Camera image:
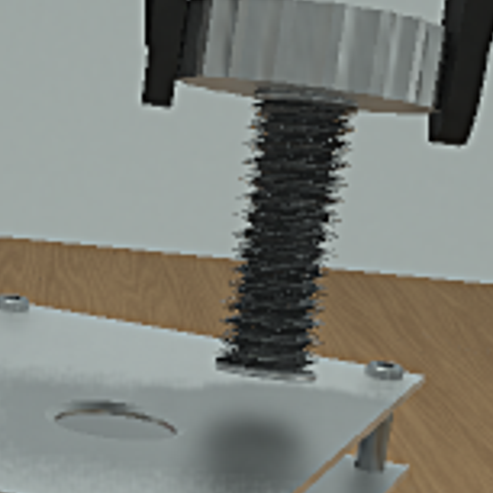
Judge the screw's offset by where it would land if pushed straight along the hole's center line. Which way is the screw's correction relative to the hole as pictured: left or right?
Left

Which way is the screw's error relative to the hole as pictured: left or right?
Right

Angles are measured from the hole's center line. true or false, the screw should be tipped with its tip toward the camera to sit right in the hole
false

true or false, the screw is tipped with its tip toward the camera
true

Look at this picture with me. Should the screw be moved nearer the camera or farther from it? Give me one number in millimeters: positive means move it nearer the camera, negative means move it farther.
+18.3 mm
